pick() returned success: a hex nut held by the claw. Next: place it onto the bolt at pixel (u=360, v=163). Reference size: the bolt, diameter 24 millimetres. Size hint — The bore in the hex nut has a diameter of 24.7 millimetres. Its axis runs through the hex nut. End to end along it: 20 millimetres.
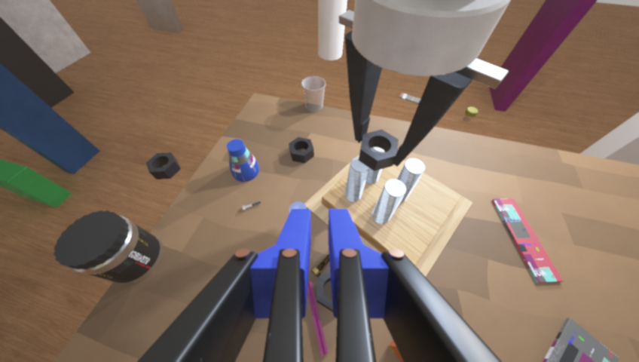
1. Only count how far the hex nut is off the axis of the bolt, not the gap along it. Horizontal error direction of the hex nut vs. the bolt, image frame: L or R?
R
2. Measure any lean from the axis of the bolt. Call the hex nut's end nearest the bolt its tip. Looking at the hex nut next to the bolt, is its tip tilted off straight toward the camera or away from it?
Its tip is tilted off away from the camera.
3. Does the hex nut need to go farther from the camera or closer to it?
Closer to the camera, by 11 mm.
